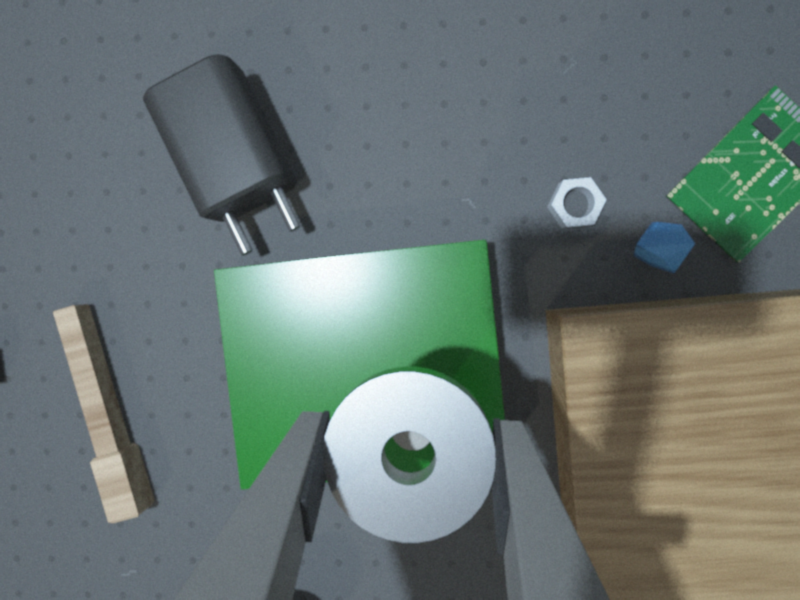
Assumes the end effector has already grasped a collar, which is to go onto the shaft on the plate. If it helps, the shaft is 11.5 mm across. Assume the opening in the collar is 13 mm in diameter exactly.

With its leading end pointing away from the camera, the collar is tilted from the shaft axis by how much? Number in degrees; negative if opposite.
0
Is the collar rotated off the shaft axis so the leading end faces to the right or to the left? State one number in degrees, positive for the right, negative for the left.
0
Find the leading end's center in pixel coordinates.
[410, 447]
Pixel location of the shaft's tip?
[412, 429]
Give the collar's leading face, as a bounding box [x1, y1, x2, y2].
[329, 366, 491, 526]
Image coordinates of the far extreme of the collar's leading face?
[397, 525]
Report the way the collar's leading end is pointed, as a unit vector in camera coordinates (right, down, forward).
[0.06, -0.04, 1.00]
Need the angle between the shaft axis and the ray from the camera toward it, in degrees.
17°
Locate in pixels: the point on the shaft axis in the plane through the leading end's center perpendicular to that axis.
[409, 447]
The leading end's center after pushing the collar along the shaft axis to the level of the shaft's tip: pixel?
[412, 429]
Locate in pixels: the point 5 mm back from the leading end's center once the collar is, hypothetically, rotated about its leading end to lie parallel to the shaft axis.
[409, 453]
